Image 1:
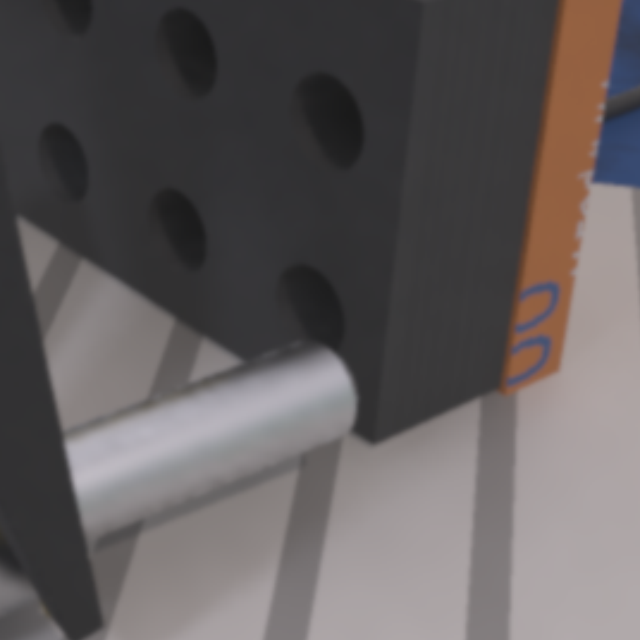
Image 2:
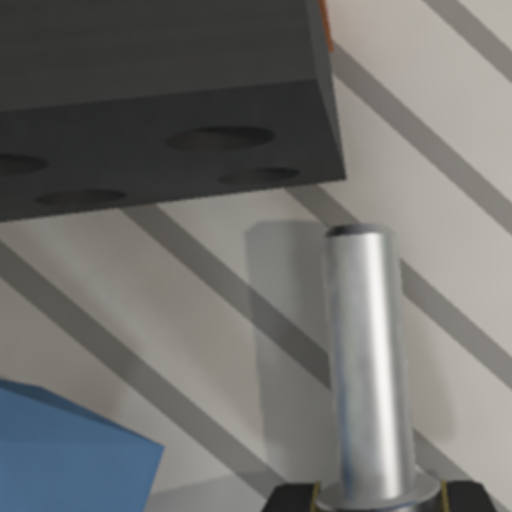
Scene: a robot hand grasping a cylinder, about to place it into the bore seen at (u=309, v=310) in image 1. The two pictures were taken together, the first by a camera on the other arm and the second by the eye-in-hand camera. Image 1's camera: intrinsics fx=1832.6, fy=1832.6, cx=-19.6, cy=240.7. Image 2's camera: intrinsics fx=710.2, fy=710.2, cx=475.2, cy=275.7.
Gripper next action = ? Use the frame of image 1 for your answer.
Swing the cylinder's rear end 4° to the near side, pivoting on its tip. Move the cylinder 10 mm toward the top of the picture and 11 mm to the far side. Then slide it straight in.
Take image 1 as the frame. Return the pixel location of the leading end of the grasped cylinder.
(332, 384)
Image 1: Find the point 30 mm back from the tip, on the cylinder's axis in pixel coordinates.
(140, 460)
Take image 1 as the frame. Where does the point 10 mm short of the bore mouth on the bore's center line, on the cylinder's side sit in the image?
(255, 332)
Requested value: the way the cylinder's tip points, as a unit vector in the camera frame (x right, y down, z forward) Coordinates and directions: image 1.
[0.86, -0.27, 0.43]
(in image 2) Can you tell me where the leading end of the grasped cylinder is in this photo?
(358, 225)
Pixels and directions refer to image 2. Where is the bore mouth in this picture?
(259, 176)
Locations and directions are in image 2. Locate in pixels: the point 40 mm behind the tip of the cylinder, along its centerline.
(376, 458)
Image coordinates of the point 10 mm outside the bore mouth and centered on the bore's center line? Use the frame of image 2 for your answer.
(267, 235)
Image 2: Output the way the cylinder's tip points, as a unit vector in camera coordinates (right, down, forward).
[-0.07, -1.00, -0.01]
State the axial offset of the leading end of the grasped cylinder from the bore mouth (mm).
10 mm
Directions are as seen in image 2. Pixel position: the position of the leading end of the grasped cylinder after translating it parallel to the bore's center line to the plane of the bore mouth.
(349, 165)
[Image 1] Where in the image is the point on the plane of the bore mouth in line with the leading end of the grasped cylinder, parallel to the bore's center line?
(390, 359)
